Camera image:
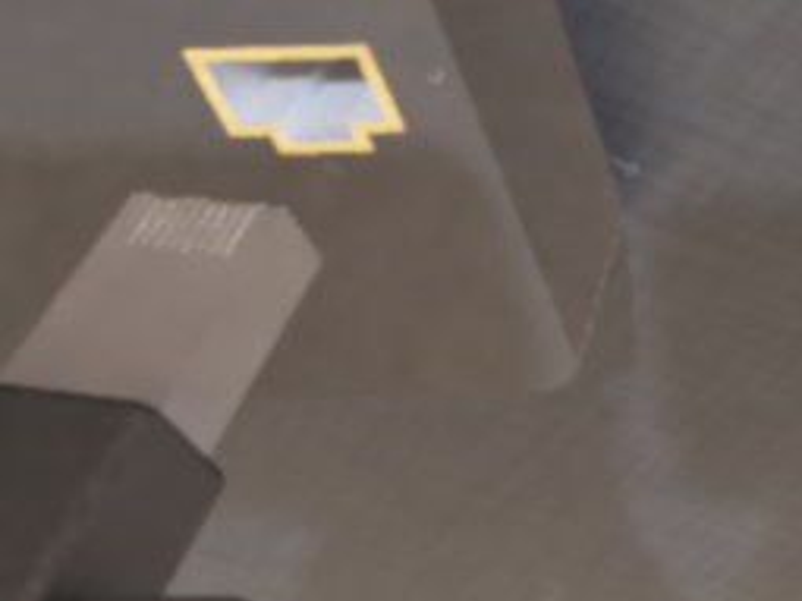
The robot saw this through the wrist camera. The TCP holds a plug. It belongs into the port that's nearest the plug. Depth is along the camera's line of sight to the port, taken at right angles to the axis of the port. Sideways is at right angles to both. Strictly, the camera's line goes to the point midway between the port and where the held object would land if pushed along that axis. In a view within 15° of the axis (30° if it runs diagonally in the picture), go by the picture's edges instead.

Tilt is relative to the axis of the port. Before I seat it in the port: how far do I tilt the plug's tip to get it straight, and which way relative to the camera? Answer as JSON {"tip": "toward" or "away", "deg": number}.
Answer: {"tip": "away", "deg": 10.0}
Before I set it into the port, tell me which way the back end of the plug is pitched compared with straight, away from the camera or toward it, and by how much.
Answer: Away from the camera by 10.0°
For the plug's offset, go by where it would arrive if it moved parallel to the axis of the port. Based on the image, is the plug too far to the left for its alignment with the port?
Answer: No
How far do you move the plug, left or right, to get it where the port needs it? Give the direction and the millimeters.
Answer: 1.0 mm left
